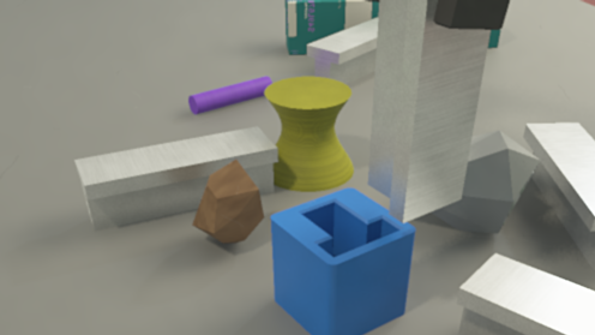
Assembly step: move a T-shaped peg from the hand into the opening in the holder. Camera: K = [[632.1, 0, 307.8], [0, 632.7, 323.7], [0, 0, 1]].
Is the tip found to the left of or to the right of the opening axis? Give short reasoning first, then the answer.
Tip at (406, 194), opening at (342, 222)
Gap along the axis ≈ 9.8 mm
Pushed straight in, it lands at (403, 221)
Its miss has a component of 60.6 px right
Scale that way ≈ 3.07 px/mm
Offset = 60.6 / 3.07 = 19.7 mm
Answer: Right

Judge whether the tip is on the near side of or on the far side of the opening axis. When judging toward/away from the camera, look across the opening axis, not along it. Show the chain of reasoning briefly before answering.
Tip at (406, 194), opening at (342, 222)
Gap along the axis ≈ 9.8 mm
Pushed straight in, it lands at (403, 221)
Its miss has a component of 5.1 px to the far side
Scale that way ≈ 1.61 px/mm
Offset = 5.1 / 1.61 = 3.2 mm
Answer: Far side

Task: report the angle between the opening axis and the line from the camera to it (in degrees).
59°

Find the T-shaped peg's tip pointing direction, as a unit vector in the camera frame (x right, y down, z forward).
[0.00, 0.76, 0.65]
